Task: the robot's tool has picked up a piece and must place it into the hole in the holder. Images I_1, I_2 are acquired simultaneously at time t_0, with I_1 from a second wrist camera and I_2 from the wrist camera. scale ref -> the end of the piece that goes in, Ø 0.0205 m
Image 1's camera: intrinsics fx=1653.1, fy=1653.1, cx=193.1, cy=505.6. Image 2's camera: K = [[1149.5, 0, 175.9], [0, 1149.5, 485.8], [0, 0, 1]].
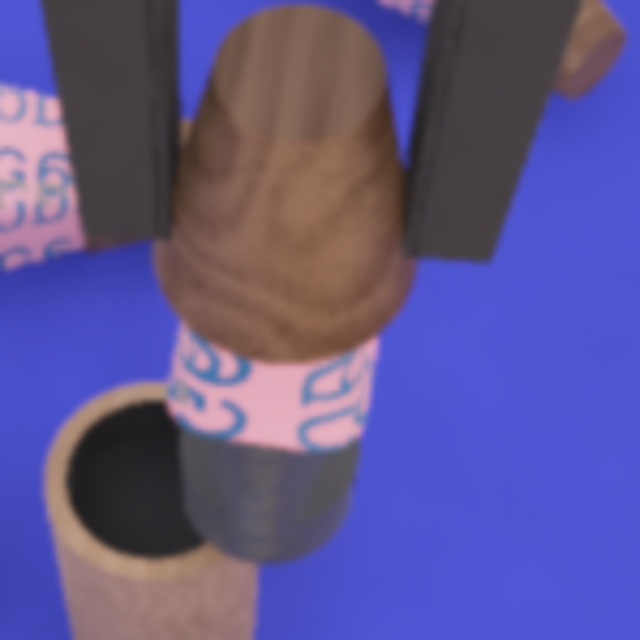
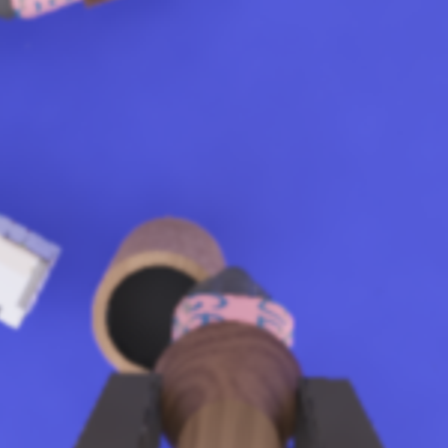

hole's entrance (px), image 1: (154, 477)
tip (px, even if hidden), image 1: (266, 490)
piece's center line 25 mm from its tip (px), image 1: (274, 386)
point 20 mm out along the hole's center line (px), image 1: (149, 395)
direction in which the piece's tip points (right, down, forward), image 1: [0.01, 0.43, 0.90]
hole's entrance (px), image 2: (158, 319)
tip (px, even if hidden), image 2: (227, 324)
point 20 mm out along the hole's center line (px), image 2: (153, 343)
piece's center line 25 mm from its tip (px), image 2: (227, 356)
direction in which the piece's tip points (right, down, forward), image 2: [0.04, -0.36, 0.93]
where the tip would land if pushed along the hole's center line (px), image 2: (227, 324)
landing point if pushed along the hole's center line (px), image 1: (266, 490)
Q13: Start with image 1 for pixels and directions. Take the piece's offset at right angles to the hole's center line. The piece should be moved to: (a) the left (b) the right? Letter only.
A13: a
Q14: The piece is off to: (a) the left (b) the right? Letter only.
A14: b
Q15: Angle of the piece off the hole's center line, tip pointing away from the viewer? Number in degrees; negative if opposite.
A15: 0
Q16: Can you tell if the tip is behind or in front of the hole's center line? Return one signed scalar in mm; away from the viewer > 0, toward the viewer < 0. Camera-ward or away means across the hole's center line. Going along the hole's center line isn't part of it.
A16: -1.6
